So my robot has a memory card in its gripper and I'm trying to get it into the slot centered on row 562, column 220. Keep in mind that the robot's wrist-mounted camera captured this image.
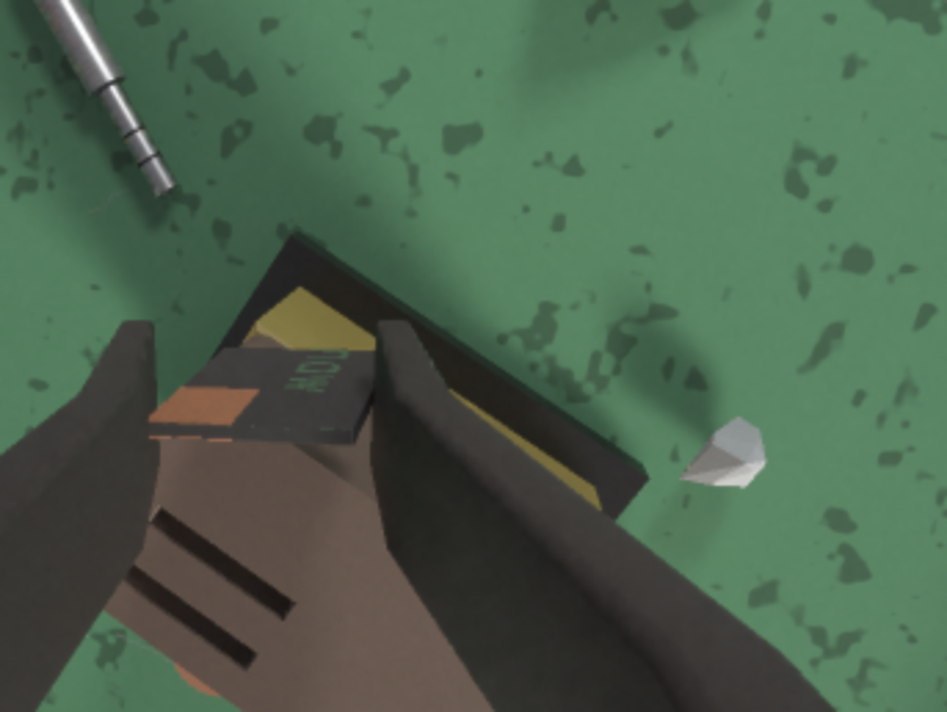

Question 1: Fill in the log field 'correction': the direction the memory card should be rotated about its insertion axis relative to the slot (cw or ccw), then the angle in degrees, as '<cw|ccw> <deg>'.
cw 35
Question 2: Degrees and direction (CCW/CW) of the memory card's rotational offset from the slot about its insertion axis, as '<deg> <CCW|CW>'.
35 CCW
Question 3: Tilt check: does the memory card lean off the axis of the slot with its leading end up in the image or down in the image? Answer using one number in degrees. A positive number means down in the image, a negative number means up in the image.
-4
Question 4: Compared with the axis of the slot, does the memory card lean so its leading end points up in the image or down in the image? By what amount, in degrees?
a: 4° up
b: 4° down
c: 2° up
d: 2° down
a
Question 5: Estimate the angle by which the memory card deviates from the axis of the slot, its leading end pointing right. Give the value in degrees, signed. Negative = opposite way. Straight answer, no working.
2
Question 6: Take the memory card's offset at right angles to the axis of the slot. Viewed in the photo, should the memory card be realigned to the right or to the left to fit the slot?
Left
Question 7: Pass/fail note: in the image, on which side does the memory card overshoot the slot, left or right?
Right
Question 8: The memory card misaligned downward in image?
No
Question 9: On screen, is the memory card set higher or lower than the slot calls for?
higher
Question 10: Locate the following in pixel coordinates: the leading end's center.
(307, 355)
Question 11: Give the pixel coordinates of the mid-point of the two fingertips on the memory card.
(265, 396)
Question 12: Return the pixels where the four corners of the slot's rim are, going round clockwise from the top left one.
(159, 506), (294, 602), (282, 618), (148, 523)
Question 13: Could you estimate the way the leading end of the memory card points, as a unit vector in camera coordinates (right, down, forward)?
[0.25, -0.23, 0.94]
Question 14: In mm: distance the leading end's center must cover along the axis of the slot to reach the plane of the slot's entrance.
4 mm
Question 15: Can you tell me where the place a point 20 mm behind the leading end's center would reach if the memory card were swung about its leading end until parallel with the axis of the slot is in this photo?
(279, 389)
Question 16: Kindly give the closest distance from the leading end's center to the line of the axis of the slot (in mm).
37
